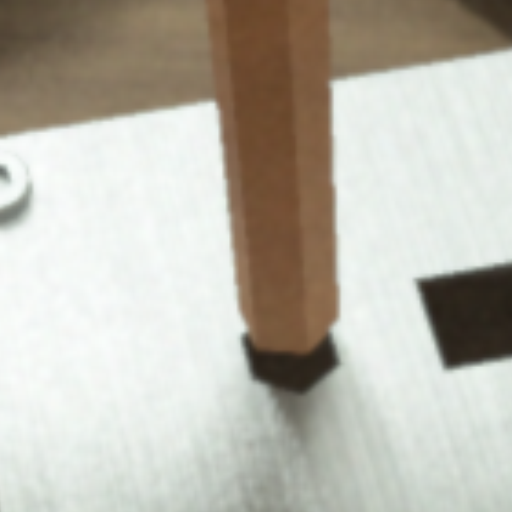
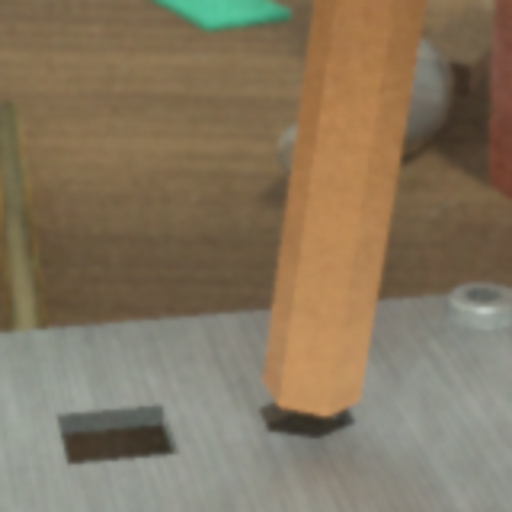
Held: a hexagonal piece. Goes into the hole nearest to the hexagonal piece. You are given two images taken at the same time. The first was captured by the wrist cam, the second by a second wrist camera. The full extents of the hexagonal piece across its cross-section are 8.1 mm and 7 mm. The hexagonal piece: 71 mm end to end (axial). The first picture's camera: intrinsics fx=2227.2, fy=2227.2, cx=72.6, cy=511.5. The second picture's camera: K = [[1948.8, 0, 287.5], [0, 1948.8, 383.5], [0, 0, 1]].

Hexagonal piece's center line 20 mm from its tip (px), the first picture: (277, 149)

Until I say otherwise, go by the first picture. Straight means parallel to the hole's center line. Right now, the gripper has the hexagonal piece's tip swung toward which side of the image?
Right

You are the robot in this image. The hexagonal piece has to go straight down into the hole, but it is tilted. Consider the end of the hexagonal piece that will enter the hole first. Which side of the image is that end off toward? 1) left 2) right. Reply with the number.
2
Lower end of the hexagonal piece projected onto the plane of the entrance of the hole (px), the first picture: (285, 334)
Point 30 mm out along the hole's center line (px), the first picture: (329, 120)

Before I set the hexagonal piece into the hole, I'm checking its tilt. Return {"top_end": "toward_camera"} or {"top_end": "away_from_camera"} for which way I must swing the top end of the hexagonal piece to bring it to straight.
{"top_end": "toward_camera"}

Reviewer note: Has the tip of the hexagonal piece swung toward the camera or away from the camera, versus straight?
The tip has swung 3° toward the camera.
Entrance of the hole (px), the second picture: (306, 415)
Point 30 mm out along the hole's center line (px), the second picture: (308, 63)

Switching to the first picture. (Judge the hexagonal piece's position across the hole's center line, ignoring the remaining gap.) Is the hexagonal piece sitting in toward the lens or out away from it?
out
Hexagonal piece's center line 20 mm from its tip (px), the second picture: (345, 165)
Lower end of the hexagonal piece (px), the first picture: (288, 314)
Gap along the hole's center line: 3.0 mm
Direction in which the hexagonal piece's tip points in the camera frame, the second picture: [-0.12, 0.86, 0.50]

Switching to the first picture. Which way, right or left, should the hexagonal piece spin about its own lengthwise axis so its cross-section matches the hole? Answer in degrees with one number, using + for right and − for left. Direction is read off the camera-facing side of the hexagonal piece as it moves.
-7
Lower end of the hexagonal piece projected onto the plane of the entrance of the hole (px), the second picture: (310, 423)
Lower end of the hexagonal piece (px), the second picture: (311, 390)
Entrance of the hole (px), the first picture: (290, 350)
